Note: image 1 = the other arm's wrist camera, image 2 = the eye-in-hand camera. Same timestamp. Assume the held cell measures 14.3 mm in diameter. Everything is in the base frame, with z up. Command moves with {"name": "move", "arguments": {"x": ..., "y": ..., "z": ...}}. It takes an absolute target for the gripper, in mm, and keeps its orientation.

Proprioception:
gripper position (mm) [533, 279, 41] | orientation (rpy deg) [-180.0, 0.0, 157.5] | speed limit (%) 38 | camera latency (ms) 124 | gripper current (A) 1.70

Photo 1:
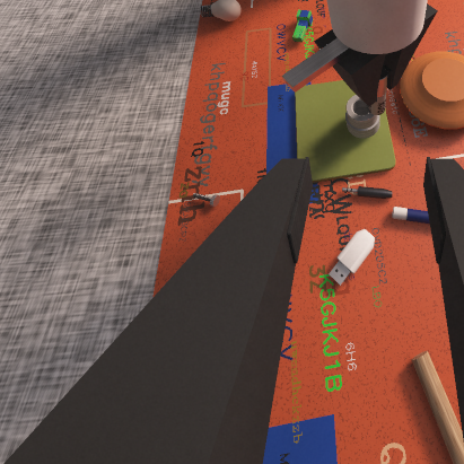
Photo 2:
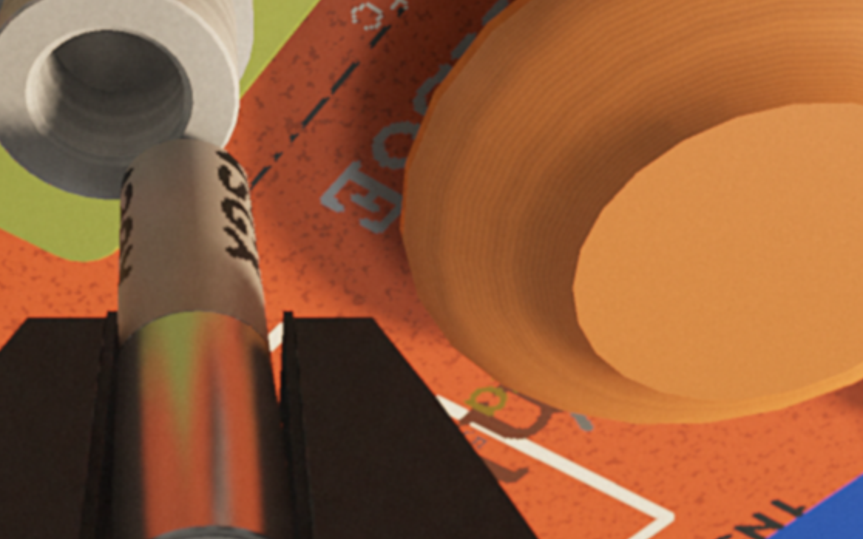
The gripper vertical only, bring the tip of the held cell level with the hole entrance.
{"name": "move", "arguments": {"x": 533, "y": 279, "z": 40}}
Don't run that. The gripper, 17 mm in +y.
{"name": "move", "arguments": {"x": 533, "y": 296, "z": 41}}
